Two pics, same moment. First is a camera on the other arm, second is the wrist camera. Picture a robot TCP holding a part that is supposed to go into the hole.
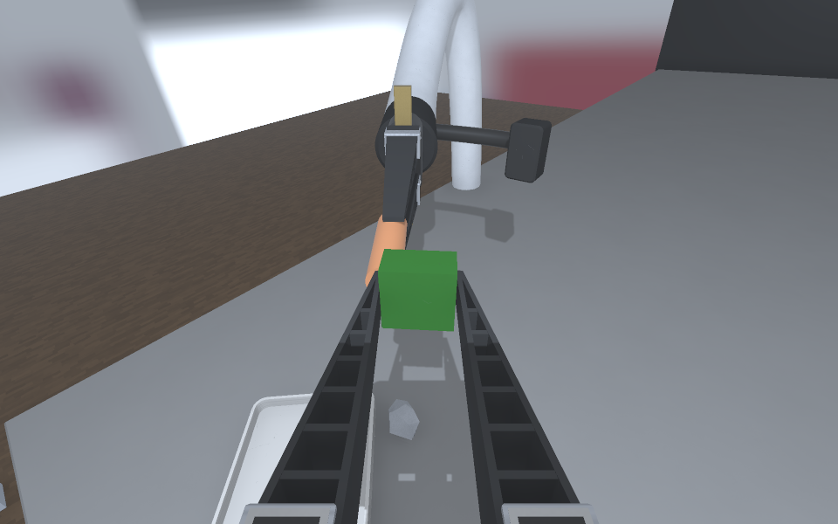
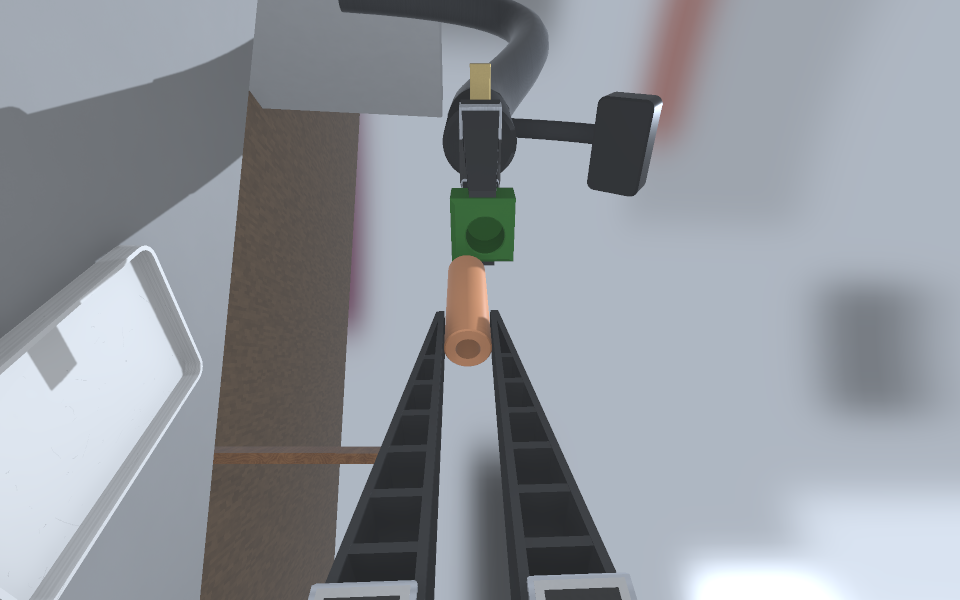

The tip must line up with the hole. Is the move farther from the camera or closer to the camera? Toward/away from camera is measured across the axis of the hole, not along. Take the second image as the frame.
closer
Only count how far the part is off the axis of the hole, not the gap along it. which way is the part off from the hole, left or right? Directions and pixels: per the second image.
left
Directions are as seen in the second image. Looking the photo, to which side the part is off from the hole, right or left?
Left
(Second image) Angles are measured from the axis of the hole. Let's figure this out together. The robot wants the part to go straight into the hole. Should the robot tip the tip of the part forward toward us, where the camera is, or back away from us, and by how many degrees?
Back away from us, 3 degrees.
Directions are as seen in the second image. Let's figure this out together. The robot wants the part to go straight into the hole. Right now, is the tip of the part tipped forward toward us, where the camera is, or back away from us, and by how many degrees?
Forward toward us, 3 degrees.
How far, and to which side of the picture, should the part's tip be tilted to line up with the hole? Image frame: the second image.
2° to the right
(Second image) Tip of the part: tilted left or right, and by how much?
Left by 2°
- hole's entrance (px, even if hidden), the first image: (417, 273)
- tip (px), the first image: (383, 282)
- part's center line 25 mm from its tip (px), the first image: (388, 250)
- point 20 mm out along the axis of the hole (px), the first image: (420, 248)
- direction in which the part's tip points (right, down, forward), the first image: [-0.02, 0.56, -0.83]
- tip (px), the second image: (466, 271)
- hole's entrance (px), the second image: (485, 236)
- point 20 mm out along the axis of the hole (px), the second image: (486, 255)
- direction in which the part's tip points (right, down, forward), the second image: [-0.03, -0.54, 0.84]
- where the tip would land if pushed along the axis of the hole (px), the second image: (466, 268)
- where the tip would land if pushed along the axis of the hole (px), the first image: (382, 287)
